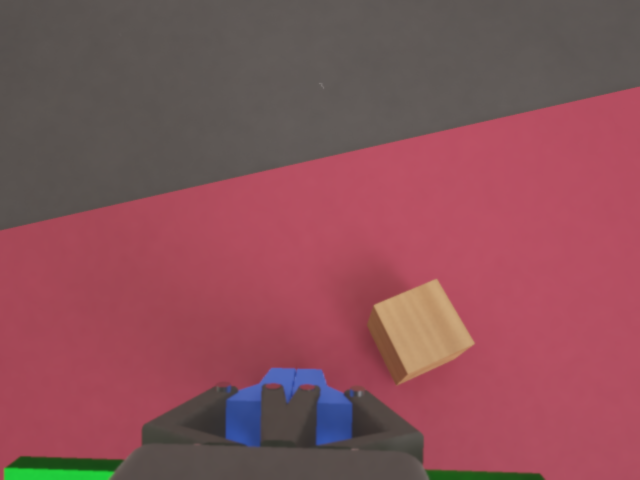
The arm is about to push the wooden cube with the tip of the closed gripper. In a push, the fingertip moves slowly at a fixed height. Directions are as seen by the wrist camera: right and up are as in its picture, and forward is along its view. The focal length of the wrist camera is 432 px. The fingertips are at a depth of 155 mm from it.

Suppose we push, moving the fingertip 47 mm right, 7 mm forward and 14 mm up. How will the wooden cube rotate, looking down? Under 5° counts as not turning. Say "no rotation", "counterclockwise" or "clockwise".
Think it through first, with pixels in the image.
The push goes from [295, 390] to [421, 346].
In the image, it goes mostly right.
The center of mass is at [415, 333]. Projected to the push's height, it's at [412, 338].
The push's line passes below the center of mass.
Pushing right, below the center of mass, turns it counterclockwise.
Answer: counterclockwise

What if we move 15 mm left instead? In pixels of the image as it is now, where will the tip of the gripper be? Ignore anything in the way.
[253, 390]

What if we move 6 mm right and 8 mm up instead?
[311, 368]

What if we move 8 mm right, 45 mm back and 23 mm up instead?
[315, 362]
